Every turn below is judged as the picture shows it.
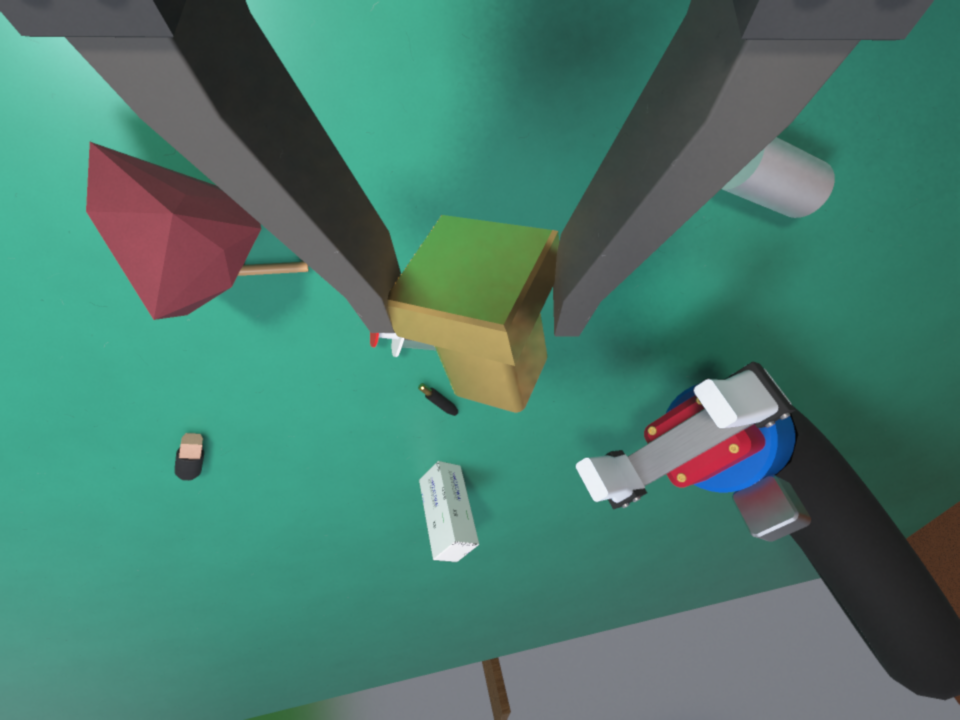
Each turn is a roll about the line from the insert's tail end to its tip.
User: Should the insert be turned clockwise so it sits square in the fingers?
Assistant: no
